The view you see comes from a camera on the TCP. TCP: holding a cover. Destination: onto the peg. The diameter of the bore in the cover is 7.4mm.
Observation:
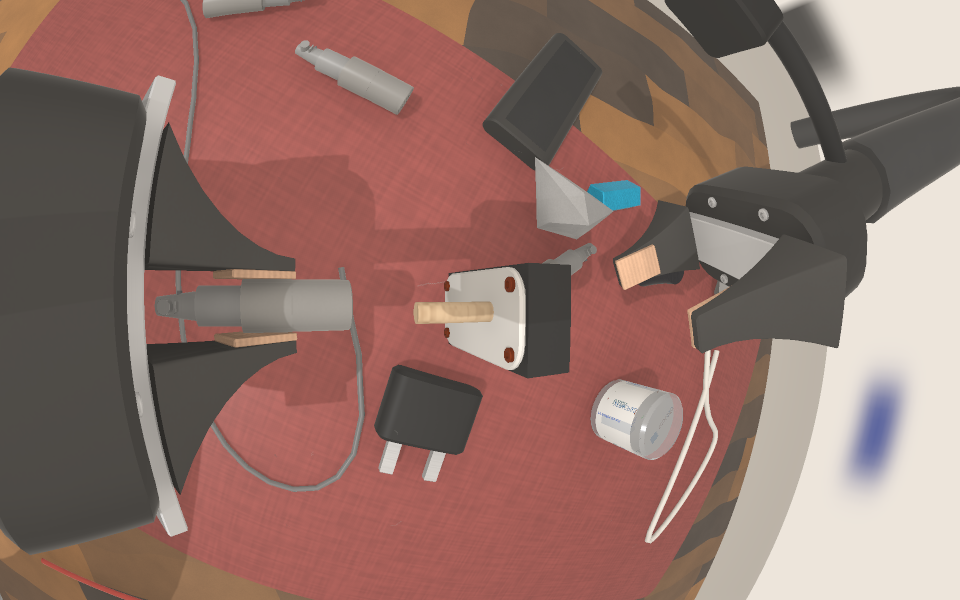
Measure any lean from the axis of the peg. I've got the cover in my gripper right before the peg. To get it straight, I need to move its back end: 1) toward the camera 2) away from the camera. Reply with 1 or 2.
2

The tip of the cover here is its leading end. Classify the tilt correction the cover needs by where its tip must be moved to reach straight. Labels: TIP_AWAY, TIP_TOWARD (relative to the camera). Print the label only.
TIP_TOWARD

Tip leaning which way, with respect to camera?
Away from the camera.

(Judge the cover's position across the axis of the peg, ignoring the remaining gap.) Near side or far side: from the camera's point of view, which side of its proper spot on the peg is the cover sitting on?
Far side

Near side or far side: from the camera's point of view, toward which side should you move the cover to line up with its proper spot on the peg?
Near side

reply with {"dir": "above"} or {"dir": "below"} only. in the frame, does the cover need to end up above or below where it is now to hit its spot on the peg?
{"dir": "below"}

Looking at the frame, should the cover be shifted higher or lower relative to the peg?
Lower
